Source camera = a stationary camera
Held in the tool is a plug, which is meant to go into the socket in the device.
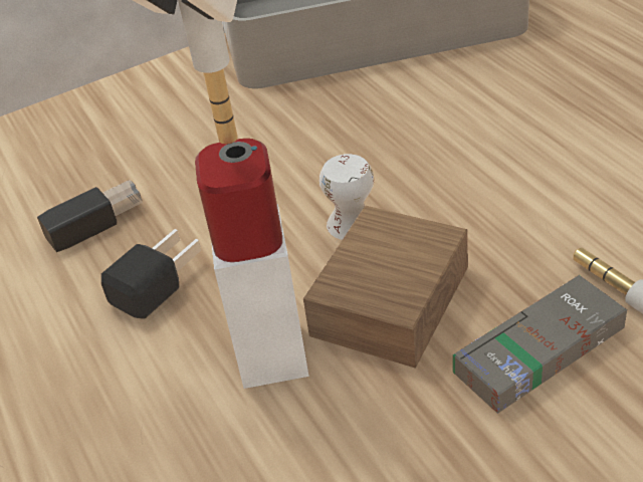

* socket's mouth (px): (235, 152)
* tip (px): (228, 140)
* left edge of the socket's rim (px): (225, 154)
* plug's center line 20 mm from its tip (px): (217, 89)
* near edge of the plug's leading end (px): (229, 144)
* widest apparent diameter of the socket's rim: 20 px
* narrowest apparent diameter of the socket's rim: 12 px
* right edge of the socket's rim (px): (245, 150)
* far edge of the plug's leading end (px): (227, 136)
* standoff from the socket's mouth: 7.1 mm
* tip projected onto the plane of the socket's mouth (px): (232, 157)
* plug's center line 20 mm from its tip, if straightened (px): (217, 88)
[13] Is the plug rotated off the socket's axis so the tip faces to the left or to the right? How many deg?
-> right, 0.6°
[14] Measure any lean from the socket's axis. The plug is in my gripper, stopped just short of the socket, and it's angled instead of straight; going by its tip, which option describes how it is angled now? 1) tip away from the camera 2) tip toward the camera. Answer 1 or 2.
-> 1
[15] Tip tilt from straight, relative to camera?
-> 1.8° away from the camera.
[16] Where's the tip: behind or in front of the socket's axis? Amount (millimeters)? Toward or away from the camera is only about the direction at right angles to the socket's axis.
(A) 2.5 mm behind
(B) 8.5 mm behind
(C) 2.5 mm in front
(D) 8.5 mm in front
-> C
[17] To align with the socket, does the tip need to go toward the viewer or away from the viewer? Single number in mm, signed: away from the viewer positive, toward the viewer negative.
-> 2.5
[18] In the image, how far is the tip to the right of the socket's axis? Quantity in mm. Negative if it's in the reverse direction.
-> -1.5
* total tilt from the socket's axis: 1.9°
